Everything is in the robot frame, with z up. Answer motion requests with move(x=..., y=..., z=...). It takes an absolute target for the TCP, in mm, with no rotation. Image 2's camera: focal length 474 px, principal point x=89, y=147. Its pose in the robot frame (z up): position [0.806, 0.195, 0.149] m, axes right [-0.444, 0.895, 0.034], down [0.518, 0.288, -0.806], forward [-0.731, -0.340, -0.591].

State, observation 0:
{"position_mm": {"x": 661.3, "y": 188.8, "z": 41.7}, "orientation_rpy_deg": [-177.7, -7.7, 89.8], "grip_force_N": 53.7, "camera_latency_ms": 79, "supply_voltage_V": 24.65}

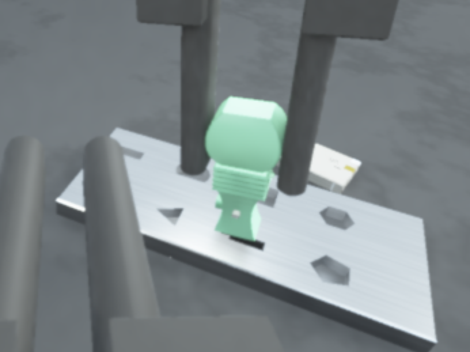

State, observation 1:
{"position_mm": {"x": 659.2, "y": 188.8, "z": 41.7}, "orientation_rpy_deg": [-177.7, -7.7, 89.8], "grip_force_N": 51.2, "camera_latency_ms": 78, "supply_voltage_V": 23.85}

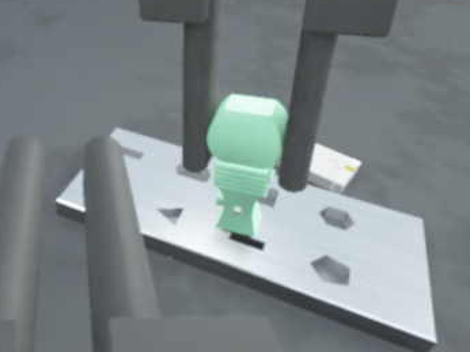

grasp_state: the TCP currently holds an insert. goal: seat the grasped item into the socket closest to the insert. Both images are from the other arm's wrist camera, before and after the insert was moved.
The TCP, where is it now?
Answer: {"x": 659.2, "y": 188.8, "z": 41.7}
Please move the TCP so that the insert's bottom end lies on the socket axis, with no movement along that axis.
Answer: move(x=661.4, y=193.3, z=41.7)
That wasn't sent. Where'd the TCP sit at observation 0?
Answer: {"x": 661.3, "y": 188.8, "z": 41.7}
